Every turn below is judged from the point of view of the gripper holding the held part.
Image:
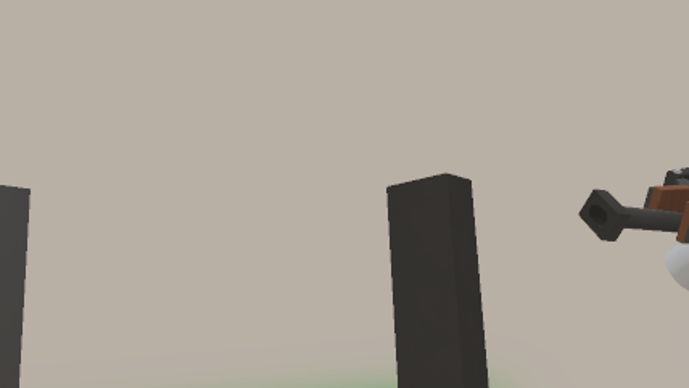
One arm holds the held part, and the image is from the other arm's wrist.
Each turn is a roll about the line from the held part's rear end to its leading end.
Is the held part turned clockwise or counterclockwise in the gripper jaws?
counterclockwise
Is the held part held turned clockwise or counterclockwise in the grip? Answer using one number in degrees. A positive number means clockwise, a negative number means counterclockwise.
-16
